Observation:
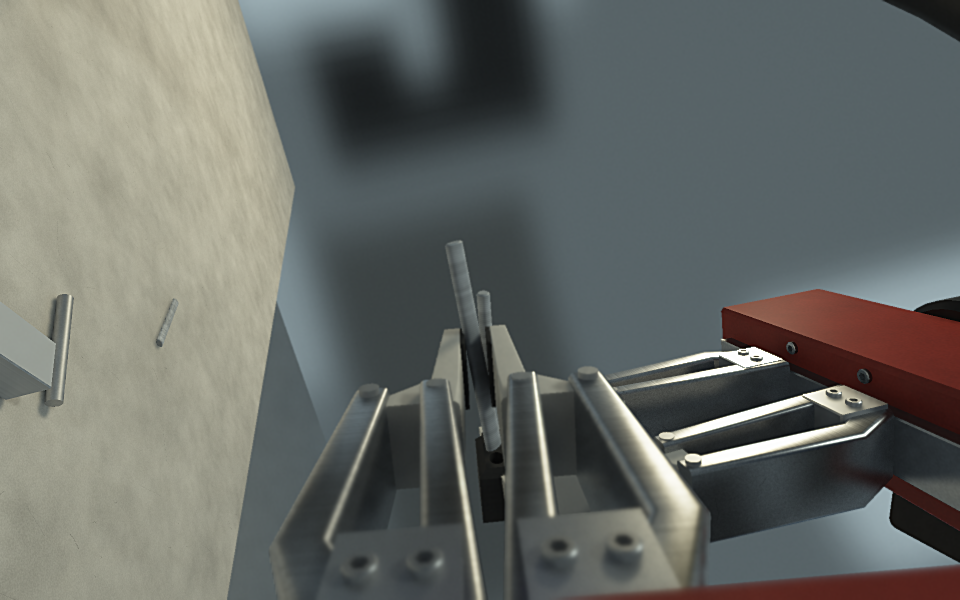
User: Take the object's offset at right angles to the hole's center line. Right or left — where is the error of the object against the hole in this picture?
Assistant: Left
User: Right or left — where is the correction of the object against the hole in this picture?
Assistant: Right
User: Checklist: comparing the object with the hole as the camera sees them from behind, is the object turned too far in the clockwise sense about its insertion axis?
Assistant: Yes
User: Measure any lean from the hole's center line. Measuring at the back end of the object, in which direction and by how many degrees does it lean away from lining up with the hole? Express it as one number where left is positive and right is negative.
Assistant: +6°
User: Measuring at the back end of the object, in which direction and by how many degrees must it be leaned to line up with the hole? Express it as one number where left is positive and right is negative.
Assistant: -6°
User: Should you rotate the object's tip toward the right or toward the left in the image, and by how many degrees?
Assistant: Toward the left, 6°
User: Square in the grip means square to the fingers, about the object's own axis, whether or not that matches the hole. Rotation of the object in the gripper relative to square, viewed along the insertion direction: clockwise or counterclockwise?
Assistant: Clockwise
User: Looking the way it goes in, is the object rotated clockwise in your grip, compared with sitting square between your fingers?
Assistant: Yes
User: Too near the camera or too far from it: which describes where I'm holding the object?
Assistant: Too far from it.
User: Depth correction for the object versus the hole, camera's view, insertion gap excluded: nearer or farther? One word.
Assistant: nearer
